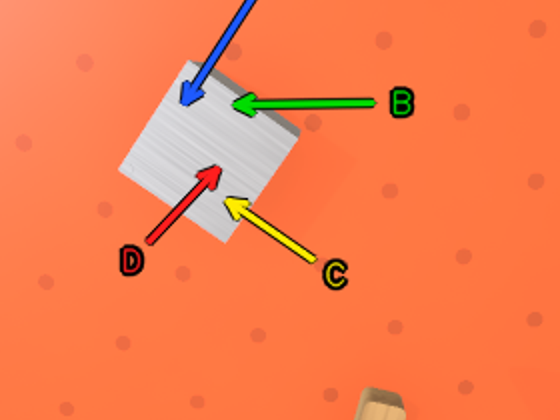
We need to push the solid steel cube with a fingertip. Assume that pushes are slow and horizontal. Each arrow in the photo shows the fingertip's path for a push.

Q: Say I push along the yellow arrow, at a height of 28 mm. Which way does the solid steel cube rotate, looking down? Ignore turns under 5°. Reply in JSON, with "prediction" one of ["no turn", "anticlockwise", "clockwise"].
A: {"prediction": "clockwise"}
